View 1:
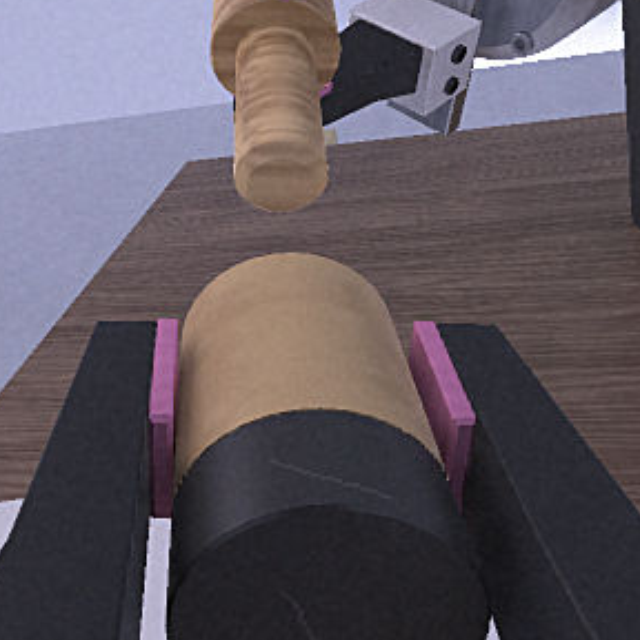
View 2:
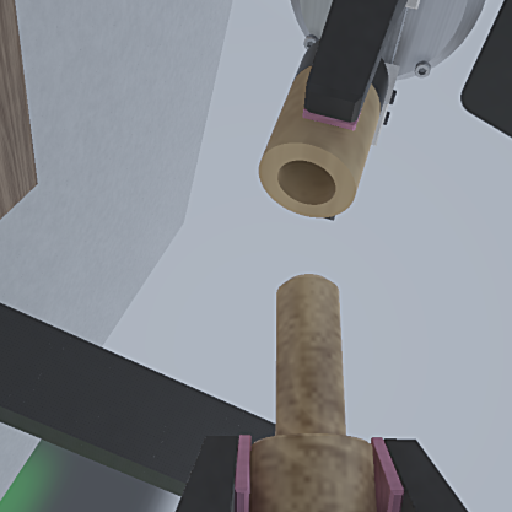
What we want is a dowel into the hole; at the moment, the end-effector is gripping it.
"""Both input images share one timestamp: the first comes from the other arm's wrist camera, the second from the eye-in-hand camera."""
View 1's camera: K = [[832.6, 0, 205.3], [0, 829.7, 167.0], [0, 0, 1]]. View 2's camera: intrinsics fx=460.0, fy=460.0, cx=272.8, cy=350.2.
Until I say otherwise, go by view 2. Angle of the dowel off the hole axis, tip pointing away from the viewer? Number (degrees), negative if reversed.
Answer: 4

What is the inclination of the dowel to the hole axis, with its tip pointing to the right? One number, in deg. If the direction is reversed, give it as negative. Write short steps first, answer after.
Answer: Tip at (307, 285)
30 mm back along its center line: (310, 423)
If it were straight, that would be at (265, 416)
The difference has a component of 44.1 px to the right
At about 5.21 px/mm, that's 44.1 / 5.21 = 8.5 mm
Its tail end leans asin(8.5 / 30) = 16° that way, so its tip points to the left
=> -16

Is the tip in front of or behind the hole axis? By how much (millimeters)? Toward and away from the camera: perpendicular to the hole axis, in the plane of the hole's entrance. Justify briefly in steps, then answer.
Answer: View 2: tip at (307, 285), hole at (306, 183)
View 1: tip at (281, 185), hole at (287, 345)
Let g be the gap along the axis, d the offset away from view 2's camera, and s the offset to the right in view 2
s ≈ 7.7 mm
In view 2 it looks 19.2 mm out along the axis: 0.76 g + 0.64 d - 0.03 s = 19.2
In view 1 it looks 2.3 mm across the axis (right is positive): -1.0 d + 0.05 s = 2.3
Solving: g = 27.2 mm, d = -1.9 mm
=> 1.9 mm in front

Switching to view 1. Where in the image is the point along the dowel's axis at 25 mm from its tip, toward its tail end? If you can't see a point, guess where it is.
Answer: (276, 85)

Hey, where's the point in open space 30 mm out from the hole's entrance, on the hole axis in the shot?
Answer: (270, 226)

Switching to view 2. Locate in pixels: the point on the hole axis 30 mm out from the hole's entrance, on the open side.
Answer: (268, 289)

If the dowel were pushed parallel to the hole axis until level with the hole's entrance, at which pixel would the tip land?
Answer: (338, 189)

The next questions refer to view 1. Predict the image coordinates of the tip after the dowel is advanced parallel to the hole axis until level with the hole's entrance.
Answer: (299, 286)
